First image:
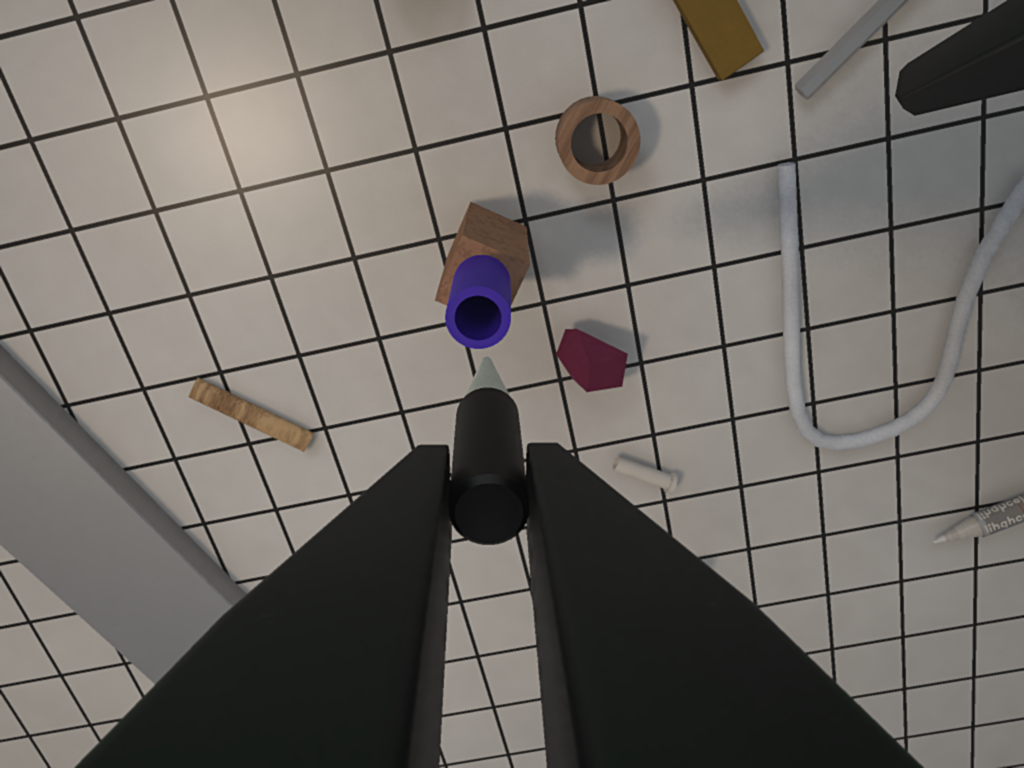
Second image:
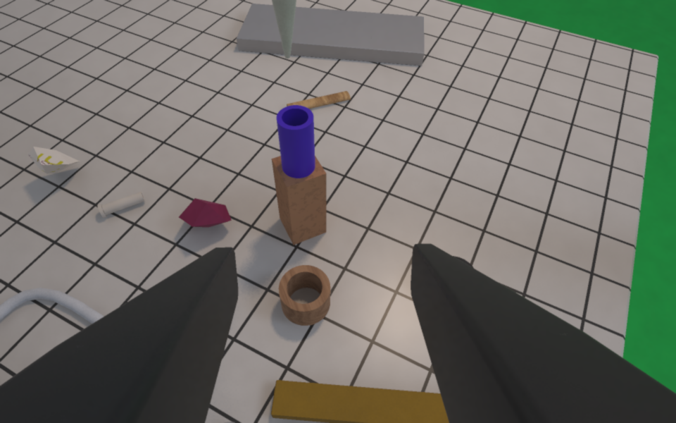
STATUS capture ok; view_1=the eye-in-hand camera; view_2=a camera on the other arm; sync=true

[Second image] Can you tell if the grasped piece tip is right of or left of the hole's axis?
left
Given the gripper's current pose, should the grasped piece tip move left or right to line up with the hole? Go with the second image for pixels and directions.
right
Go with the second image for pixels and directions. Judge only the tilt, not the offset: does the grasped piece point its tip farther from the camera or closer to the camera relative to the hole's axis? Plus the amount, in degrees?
4° farther
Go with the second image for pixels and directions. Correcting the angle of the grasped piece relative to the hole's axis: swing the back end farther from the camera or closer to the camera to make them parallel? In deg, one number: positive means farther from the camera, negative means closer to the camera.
4
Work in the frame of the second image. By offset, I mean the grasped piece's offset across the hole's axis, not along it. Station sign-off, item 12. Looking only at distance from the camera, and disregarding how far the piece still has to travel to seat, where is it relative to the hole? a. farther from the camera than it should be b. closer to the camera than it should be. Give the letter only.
b
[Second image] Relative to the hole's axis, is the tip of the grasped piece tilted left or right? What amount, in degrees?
1° left
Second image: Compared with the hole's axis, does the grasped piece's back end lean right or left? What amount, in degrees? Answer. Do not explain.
1° right
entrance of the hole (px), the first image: (478, 318)
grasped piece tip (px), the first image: (486, 361)
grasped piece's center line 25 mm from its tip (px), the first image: (487, 400)
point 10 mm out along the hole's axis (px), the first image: (476, 330)
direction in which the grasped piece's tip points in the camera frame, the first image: [-0.04, -0.35, 0.94]
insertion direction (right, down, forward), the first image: [0.00, -0.40, 0.92]
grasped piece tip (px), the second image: (287, 56)
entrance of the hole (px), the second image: (295, 117)
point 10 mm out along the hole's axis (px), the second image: (293, 100)
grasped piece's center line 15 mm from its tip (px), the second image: (285, 24)
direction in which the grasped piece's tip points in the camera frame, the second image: [-0.04, 0.56, 0.83]
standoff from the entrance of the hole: 36 mm
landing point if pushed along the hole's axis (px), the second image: (292, 121)
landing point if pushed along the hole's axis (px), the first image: (489, 312)
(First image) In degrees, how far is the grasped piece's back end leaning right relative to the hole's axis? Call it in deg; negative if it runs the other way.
1
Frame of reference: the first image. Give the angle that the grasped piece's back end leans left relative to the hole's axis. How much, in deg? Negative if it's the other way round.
-1
